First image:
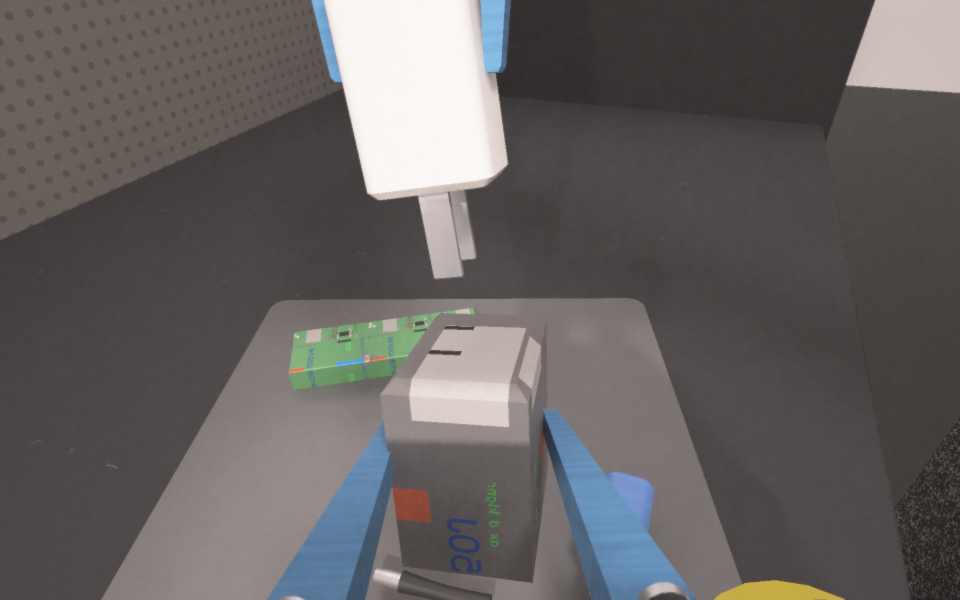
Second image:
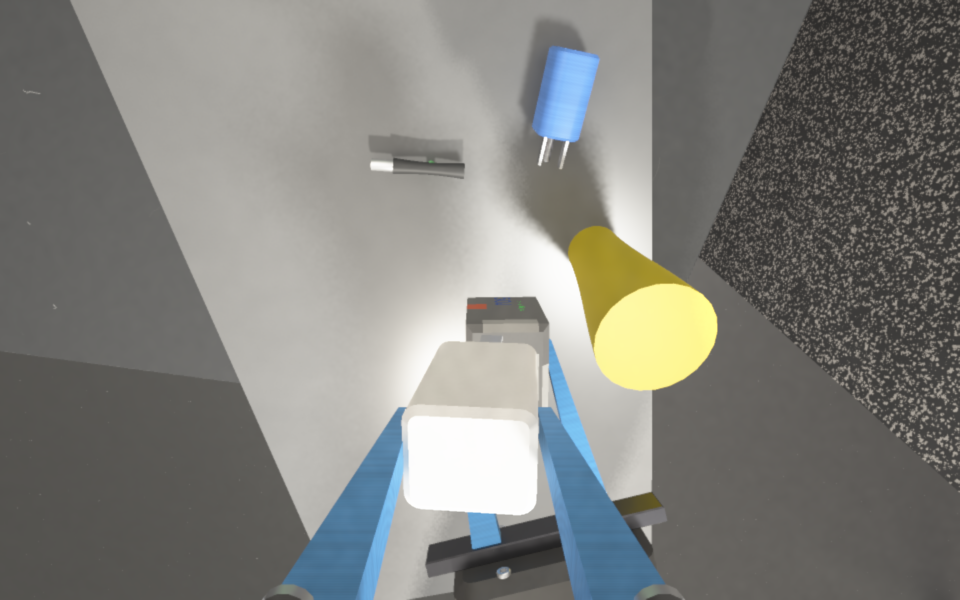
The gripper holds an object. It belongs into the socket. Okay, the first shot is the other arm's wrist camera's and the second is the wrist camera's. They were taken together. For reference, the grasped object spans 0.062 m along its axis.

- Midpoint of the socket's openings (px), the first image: [452, 339]
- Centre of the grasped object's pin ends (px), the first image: [456, 268]
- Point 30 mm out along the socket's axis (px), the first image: [441, 200]
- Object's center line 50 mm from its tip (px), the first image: [413, 25]
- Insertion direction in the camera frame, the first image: [0.05, 0.94, 0.35]
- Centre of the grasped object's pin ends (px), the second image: [491, 357]
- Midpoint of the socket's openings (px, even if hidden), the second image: [493, 376]
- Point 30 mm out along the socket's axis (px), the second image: [496, 414]
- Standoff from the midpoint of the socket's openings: 13 mm
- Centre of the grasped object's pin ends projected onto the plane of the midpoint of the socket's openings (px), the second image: [490, 344]
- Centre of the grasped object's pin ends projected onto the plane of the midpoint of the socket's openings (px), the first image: [460, 320]
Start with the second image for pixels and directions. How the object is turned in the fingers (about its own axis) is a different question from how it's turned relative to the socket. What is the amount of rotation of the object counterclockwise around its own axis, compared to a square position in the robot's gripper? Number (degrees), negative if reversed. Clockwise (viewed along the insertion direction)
+0.1
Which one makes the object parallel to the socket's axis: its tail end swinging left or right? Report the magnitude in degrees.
Right, 5.9°
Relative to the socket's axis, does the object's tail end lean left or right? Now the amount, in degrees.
Left, 5.9°
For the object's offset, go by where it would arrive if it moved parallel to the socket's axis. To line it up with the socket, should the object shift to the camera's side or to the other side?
the other side
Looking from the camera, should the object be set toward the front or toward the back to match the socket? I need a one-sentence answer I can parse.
It should be set toward the back.
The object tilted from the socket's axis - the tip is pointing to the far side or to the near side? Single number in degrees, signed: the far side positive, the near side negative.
-0.6
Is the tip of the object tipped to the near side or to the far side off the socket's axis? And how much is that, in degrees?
Near side, 0.6°
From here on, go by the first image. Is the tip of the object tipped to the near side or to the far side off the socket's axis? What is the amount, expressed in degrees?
Near side, 0.6°
